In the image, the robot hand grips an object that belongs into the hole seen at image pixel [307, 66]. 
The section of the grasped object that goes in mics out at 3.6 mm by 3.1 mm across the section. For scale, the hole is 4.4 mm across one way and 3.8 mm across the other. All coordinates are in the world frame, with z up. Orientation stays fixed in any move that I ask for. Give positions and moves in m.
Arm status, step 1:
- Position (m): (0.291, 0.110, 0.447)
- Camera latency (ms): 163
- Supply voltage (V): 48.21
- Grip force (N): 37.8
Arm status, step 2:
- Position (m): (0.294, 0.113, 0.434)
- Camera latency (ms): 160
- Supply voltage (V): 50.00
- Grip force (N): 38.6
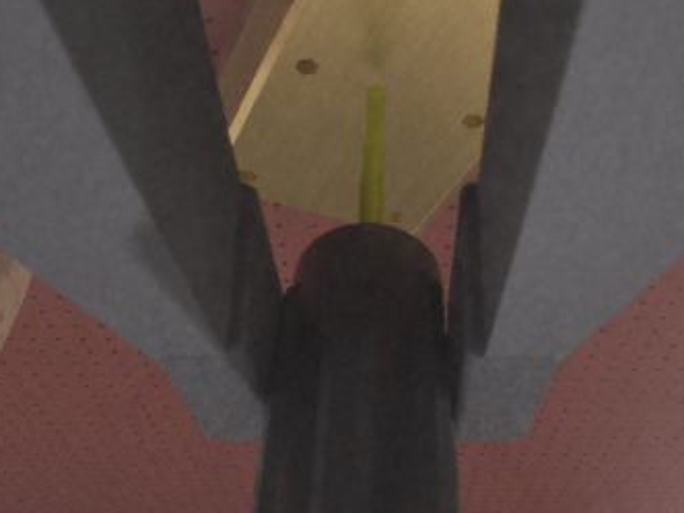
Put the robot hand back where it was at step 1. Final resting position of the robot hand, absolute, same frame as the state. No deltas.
(0.291, 0.110, 0.447)

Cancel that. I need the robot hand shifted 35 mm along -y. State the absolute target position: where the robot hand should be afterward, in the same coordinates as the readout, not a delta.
(0.294, 0.078, 0.434)

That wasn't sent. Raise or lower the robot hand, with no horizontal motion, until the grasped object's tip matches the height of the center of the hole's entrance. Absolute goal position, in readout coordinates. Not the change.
(0.294, 0.113, 0.429)

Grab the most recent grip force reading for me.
38.6 N
